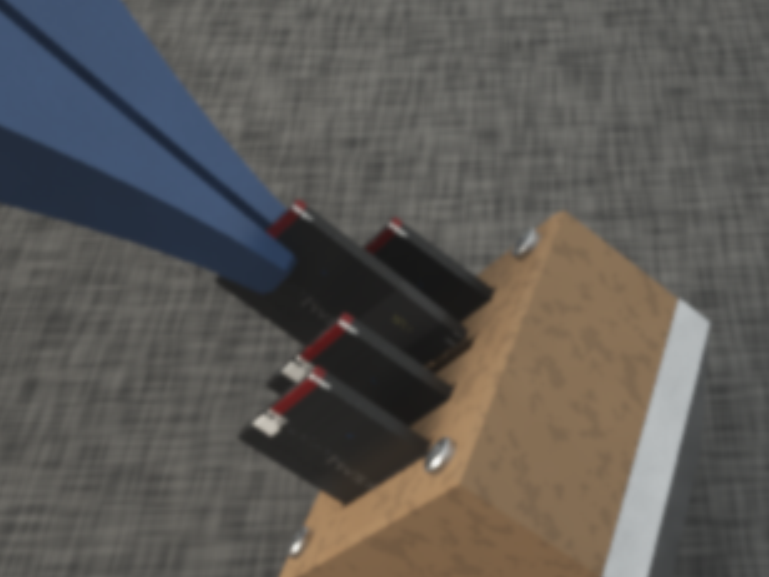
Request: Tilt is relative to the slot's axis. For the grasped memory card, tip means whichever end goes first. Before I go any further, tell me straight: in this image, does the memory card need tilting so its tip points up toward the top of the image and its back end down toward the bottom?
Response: Yes
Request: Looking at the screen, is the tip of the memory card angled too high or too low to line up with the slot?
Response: Too low
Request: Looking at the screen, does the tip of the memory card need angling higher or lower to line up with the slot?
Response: Higher
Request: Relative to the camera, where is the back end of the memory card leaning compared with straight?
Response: Toward the camera
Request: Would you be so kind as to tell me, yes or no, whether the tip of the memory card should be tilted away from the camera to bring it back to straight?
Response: No
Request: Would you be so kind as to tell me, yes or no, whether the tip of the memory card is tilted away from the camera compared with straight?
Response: Yes
